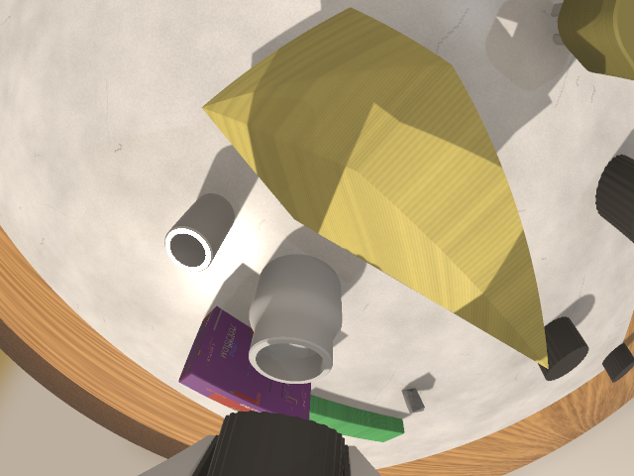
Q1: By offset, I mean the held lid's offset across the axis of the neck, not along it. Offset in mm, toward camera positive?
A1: -2.7 mm

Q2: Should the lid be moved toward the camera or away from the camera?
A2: toward the camera

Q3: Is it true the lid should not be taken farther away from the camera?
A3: Yes

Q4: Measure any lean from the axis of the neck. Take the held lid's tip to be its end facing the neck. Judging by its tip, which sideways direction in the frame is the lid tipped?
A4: Right

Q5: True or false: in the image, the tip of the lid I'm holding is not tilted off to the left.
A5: True

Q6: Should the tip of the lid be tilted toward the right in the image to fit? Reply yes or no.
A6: no
